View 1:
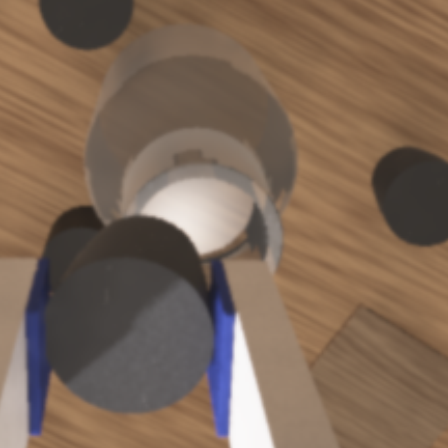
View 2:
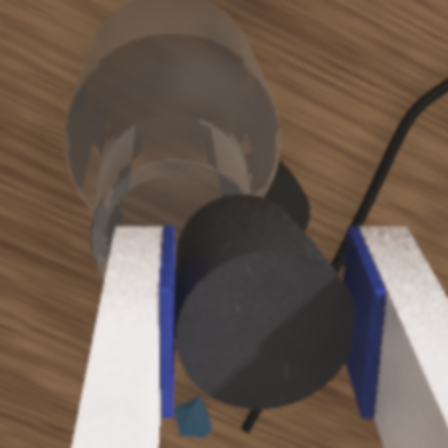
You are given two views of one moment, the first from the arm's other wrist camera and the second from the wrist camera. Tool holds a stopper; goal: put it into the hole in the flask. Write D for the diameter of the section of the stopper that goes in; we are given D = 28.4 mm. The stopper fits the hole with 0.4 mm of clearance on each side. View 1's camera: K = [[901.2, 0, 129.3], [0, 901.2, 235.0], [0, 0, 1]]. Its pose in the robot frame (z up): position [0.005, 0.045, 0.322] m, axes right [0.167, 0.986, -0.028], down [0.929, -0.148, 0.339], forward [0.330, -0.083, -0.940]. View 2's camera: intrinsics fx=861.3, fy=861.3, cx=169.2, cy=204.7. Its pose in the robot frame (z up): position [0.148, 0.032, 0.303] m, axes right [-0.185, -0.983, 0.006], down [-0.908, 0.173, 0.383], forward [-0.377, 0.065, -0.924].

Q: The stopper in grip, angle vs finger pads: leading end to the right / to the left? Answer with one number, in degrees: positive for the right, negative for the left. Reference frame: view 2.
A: -6
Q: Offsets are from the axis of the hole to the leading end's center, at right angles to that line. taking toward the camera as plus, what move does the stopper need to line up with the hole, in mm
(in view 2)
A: -1.1 mm
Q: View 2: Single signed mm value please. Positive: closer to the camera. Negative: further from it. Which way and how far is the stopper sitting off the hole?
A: 1.1
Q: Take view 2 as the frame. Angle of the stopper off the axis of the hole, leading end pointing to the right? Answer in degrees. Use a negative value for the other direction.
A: -4
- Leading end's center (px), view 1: x=143, y=270
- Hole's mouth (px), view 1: x=200, y=242
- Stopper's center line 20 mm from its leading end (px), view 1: x=133, y=311
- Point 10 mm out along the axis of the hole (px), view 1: x=202, y=259
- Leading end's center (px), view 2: x=237, y=251
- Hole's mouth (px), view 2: x=175, y=240
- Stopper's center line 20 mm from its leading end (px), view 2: x=255, y=299
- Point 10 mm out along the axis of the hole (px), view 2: x=175, y=261
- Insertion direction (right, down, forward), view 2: [-0.01, -0.38, 0.92]
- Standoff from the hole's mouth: 10.7 mm
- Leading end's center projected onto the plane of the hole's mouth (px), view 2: x=233, y=229
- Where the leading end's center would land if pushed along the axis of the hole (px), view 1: x=143, y=252
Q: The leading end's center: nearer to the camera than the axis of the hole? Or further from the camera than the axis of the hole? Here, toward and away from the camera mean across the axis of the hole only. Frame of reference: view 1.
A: Further
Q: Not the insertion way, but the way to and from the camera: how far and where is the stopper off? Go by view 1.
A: 1.6 mm too far from the camera
